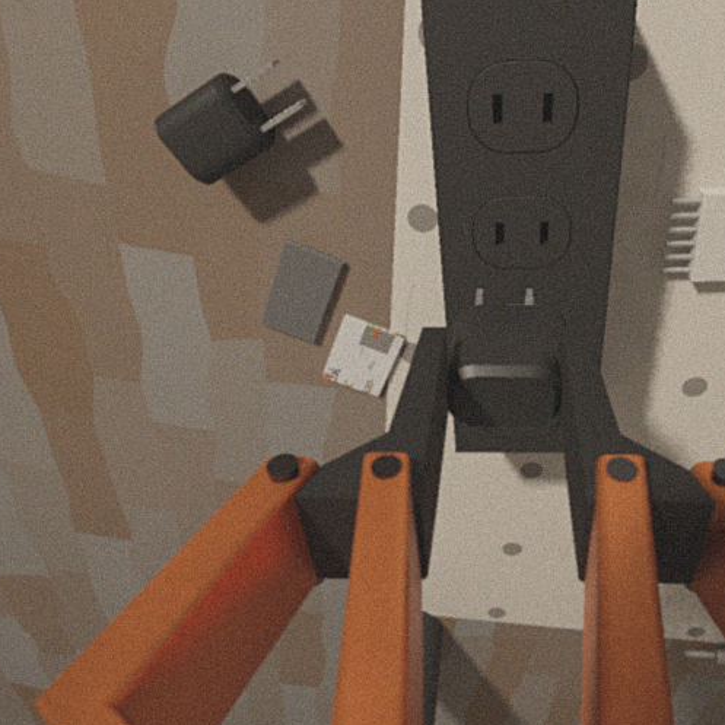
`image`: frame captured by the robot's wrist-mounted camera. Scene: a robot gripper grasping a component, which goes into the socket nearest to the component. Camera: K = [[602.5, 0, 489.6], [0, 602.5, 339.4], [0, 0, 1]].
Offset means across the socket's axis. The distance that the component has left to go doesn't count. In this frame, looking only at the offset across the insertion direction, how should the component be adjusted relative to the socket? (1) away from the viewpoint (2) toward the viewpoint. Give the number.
2

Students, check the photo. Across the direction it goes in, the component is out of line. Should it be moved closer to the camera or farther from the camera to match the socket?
Closer

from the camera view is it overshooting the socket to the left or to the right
to the left
